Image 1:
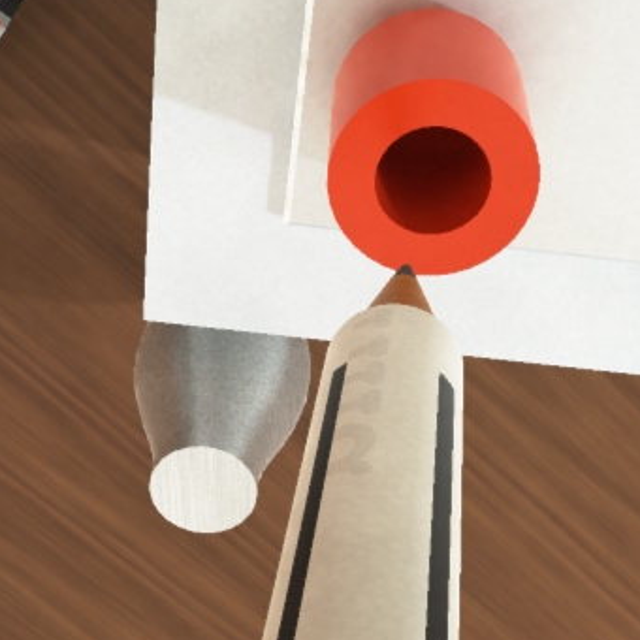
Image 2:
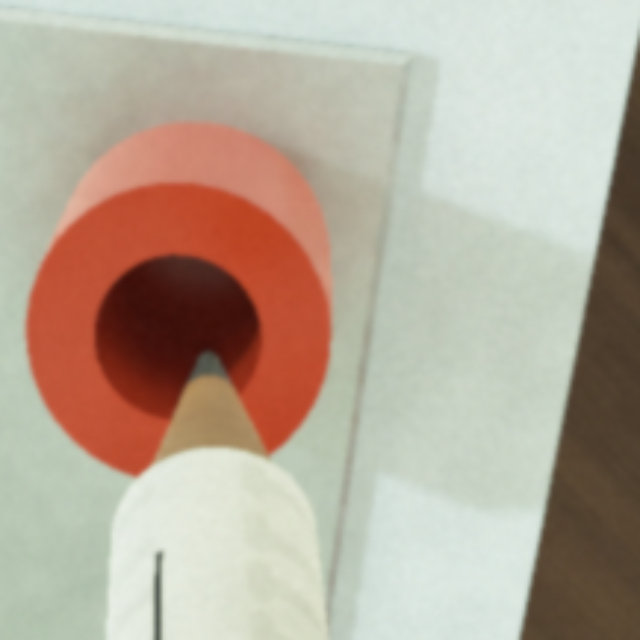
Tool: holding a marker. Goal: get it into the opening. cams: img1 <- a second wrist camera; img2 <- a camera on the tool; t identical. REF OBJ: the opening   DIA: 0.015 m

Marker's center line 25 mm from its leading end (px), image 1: [395, 352]
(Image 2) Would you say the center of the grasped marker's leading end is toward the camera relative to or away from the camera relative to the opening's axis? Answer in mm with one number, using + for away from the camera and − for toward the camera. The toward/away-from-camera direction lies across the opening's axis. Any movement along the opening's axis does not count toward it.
-4.0
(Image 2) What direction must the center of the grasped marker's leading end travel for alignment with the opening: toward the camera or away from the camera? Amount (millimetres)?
4.0 mm away
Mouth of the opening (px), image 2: [177, 339]
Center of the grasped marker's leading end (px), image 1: [405, 269]
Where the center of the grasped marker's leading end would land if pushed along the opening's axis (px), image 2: [218, 301]
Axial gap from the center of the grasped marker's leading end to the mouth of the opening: 17.4 mm
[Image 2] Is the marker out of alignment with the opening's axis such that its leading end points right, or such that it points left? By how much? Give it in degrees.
5° left
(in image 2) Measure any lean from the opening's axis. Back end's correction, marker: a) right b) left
b
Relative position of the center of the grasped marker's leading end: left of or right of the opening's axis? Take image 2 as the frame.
Right
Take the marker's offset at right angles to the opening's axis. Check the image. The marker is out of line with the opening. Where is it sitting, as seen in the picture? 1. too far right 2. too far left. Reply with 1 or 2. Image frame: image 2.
1
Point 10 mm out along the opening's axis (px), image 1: [435, 216]
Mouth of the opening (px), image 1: [432, 181]
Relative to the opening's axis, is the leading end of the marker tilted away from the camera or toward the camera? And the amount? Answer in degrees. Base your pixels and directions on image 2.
7° toward
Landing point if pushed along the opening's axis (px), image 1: [403, 205]
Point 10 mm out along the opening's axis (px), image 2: [170, 373]
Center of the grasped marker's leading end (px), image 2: [208, 360]
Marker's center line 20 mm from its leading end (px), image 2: [212, 478]
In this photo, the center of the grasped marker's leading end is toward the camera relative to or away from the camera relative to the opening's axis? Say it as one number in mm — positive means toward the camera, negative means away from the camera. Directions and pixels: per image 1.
-3.1
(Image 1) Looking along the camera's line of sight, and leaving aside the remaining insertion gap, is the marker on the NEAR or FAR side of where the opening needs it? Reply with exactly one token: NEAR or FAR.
FAR
